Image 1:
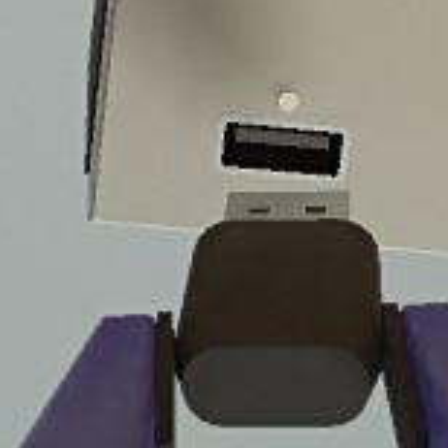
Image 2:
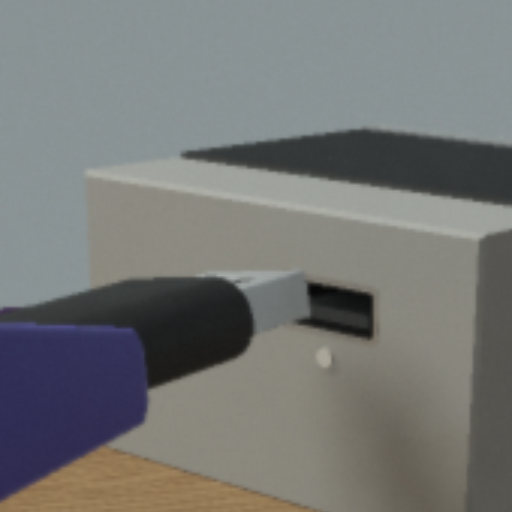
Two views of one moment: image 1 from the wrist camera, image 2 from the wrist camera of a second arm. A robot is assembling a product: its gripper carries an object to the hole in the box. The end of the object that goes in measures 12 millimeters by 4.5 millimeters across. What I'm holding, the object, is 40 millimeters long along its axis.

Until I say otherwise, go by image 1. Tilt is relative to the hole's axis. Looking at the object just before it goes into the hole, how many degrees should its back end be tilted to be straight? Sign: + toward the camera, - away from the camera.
-3°

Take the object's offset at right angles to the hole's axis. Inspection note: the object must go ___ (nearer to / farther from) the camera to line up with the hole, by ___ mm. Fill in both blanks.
Nearer to, 2.8 mm

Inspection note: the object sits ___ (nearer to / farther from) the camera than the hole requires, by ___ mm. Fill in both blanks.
Farther from, 2.8 mm

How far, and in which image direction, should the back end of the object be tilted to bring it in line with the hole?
6° to the right

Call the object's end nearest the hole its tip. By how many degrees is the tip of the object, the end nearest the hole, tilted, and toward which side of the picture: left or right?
6° to the right

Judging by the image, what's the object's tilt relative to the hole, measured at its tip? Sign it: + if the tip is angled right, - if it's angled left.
6°

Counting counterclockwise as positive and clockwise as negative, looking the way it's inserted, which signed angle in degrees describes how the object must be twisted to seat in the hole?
-9°

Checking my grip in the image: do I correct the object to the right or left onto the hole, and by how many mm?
Right, 0.8 mm

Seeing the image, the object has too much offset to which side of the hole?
The left

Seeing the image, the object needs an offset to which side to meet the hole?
The right
